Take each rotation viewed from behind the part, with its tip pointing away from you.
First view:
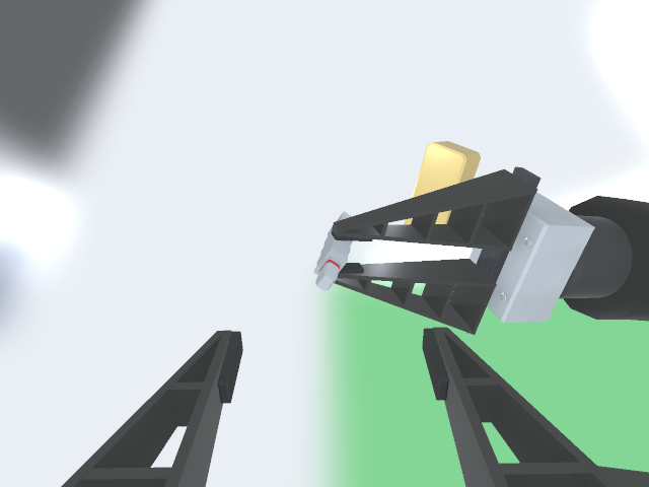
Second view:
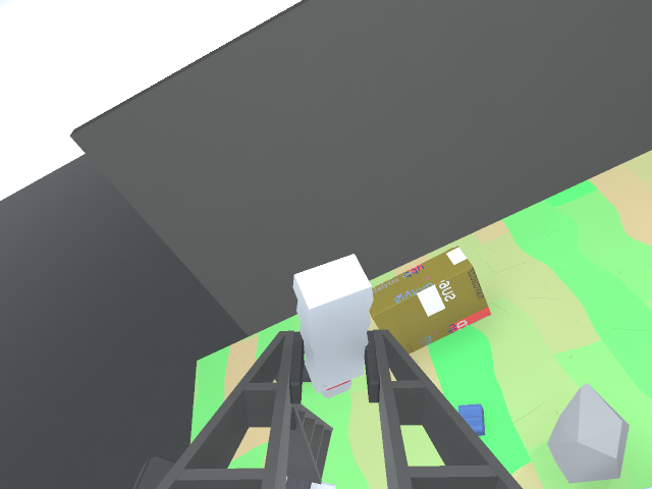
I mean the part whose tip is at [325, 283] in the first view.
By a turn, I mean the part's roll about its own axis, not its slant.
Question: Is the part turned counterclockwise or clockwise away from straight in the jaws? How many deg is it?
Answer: 21° counterclockwise
